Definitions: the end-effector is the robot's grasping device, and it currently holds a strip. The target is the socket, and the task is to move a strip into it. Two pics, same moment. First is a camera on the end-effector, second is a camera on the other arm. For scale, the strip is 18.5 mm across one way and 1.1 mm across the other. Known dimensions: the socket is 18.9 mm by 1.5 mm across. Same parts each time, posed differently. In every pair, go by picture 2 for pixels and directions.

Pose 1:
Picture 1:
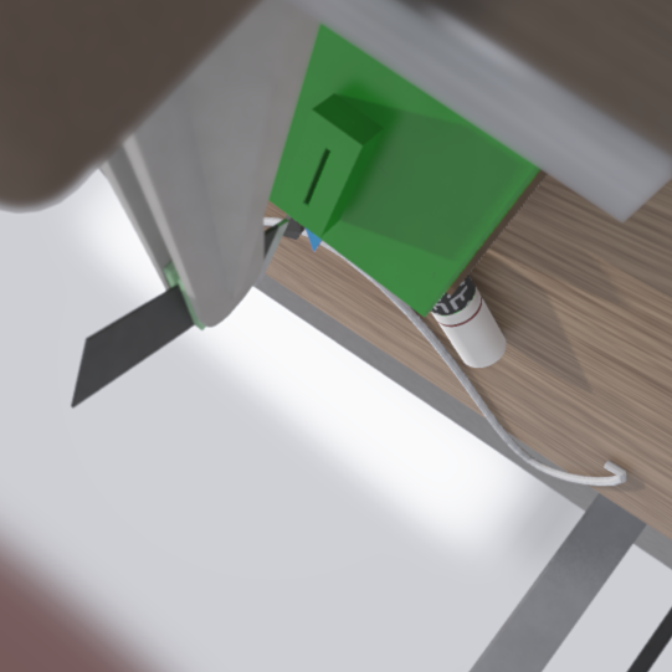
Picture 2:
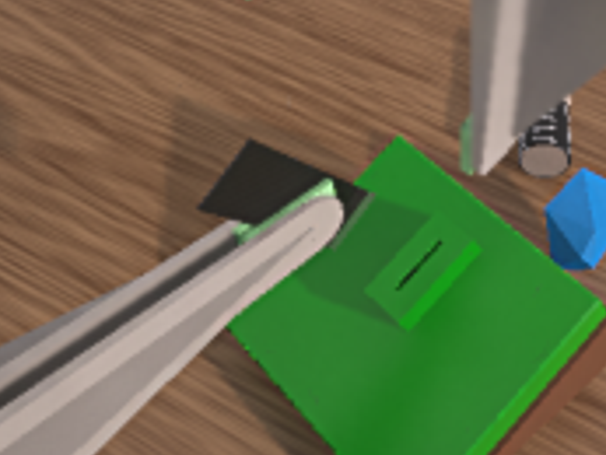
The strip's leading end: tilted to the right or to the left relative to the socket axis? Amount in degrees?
Right, 6.0 deg
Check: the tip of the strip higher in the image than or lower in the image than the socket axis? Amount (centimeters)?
Higher, 0.34 cm
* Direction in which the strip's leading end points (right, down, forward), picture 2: [0.36, 0.26, 0.89]
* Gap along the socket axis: 3.14 cm

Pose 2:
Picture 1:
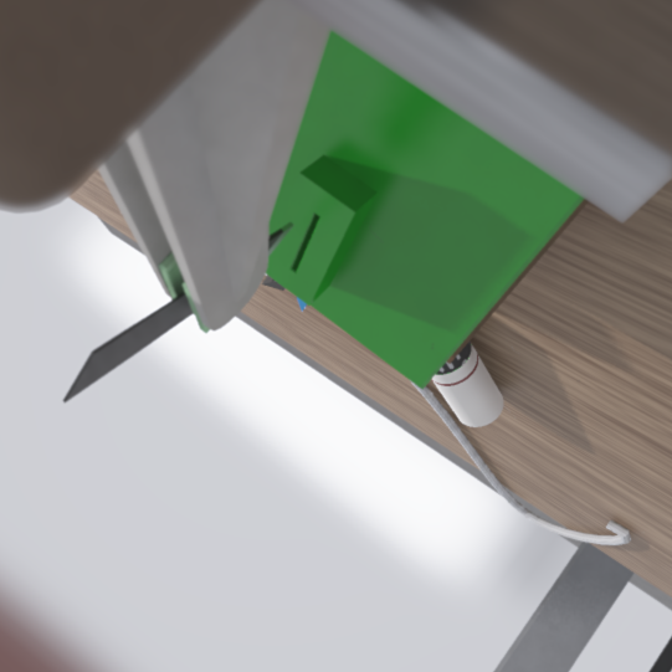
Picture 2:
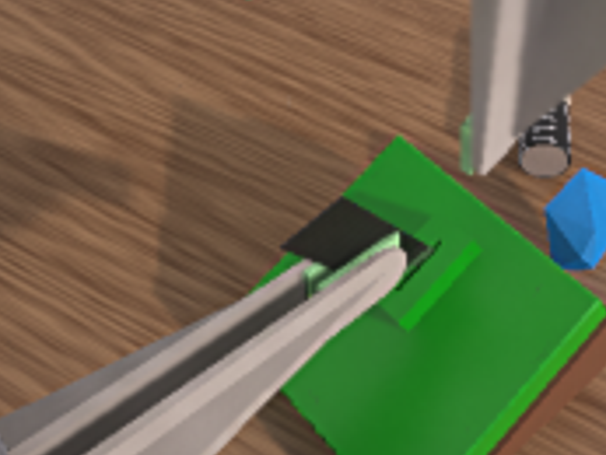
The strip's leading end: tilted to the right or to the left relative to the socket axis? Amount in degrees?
Right, 3.6 deg
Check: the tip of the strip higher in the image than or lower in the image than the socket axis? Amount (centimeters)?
Lower, 0.44 cm
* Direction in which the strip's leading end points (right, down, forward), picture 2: [0.33, 0.32, 0.89]
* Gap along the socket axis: 1.04 cm

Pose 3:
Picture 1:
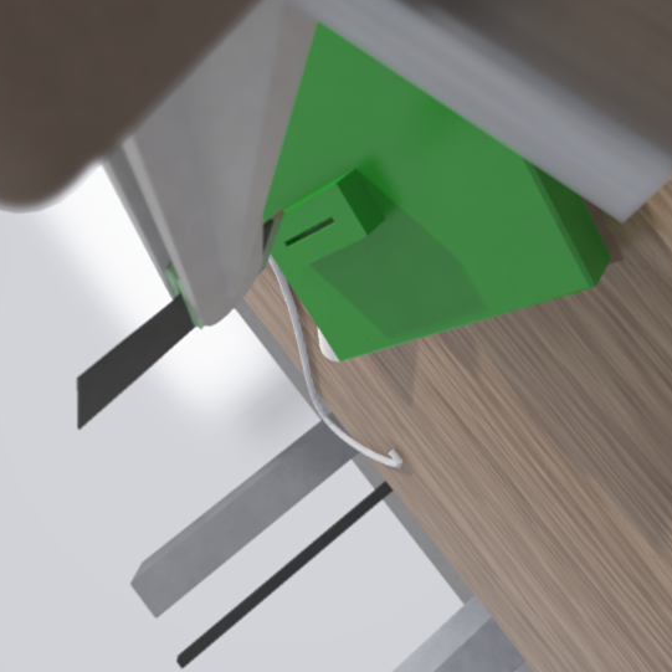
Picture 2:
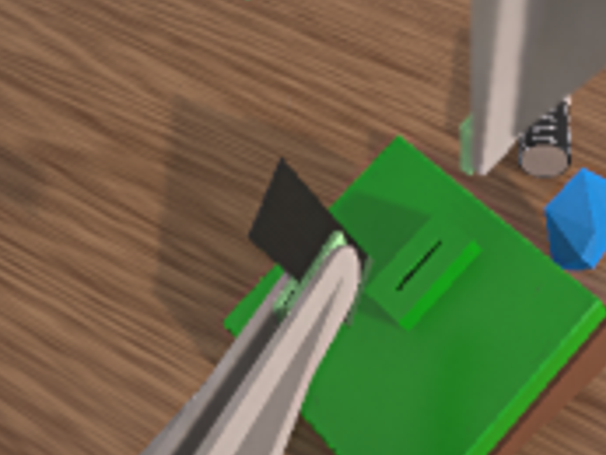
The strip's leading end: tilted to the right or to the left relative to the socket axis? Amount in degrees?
Left, 1.3 deg
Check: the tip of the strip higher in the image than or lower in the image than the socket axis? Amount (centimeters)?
Lower, 1.57 cm
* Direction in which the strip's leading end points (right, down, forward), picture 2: [0.24, 0.50, 0.83]
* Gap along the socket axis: 2.86 cm

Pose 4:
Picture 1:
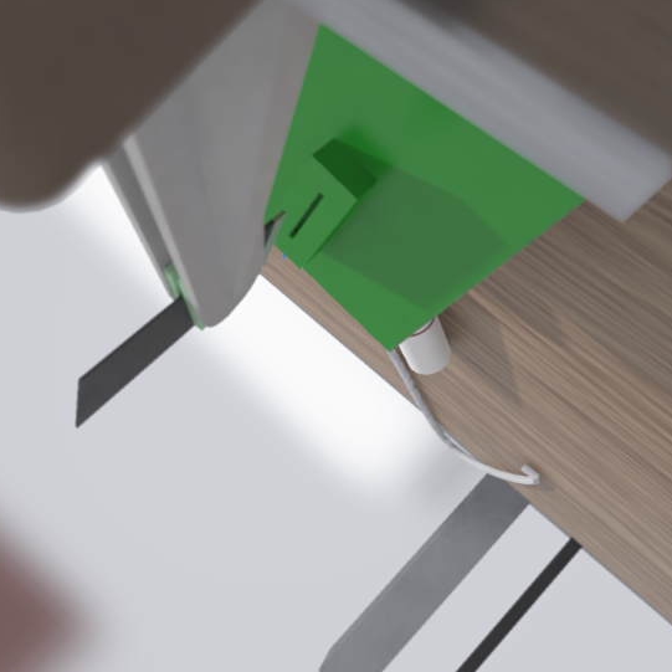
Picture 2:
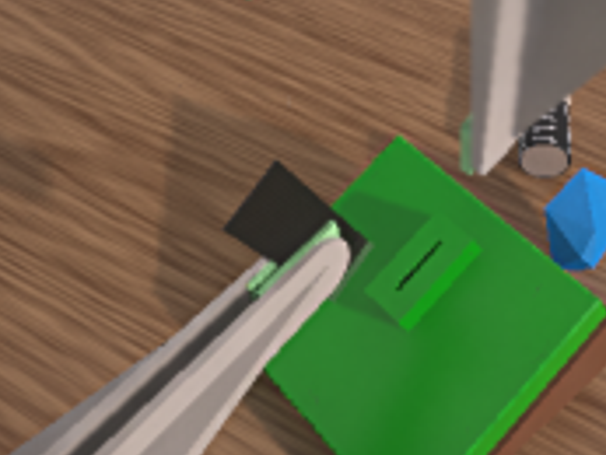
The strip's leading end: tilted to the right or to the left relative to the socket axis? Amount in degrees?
0.0 deg
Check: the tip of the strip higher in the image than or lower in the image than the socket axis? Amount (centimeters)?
Lower, 0.89 cm
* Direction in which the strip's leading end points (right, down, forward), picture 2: [0.27, 0.43, 0.86]
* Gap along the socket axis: 2.53 cm
